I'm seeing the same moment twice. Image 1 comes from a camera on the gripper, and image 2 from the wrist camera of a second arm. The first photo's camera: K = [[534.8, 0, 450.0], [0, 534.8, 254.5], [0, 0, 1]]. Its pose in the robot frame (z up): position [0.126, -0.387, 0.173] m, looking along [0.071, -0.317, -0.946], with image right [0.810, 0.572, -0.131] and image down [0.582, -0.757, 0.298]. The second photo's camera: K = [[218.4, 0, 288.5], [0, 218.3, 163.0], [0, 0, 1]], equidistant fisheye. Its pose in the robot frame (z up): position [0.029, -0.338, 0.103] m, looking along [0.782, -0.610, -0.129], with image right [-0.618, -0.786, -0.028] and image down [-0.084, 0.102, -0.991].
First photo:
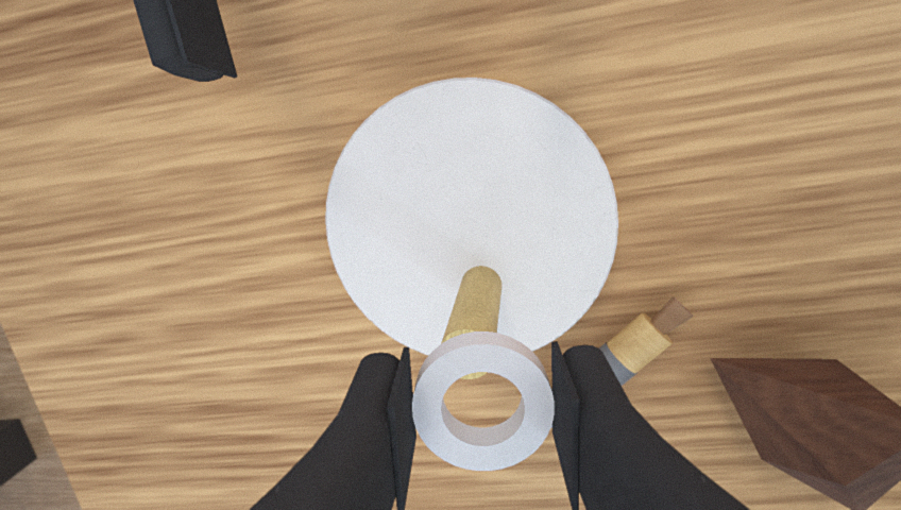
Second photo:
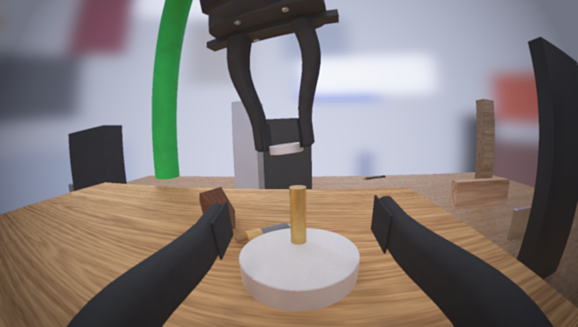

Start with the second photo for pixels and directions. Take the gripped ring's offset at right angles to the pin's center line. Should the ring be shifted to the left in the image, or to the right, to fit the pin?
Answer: It should be shifted to the right.
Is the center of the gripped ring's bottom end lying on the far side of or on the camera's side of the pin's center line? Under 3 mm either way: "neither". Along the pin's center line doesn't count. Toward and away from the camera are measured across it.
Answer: camera's side
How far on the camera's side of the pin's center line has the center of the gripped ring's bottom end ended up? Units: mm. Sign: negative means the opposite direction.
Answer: 5.3
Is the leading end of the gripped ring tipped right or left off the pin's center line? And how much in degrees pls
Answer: right, 6°
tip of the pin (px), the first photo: [466, 354]
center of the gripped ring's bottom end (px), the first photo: [482, 392]
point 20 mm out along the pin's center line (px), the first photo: [455, 403]
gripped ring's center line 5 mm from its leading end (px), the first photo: [482, 408]
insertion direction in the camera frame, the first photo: [0.13, -0.30, 0.95]
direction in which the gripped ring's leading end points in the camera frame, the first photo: [0.03, -0.26, 0.96]
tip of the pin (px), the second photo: [297, 187]
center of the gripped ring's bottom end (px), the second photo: [286, 152]
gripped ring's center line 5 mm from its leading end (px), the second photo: [285, 145]
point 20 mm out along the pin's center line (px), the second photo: [297, 160]
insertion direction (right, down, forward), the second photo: [0.03, 0.99, 0.13]
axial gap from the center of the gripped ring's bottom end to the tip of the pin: 26.7 mm
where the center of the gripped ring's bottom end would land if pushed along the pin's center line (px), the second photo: [287, 189]
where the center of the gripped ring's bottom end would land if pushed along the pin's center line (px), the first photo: [491, 328]
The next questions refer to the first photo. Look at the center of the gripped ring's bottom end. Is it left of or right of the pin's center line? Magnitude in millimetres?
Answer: right, 4.4 mm
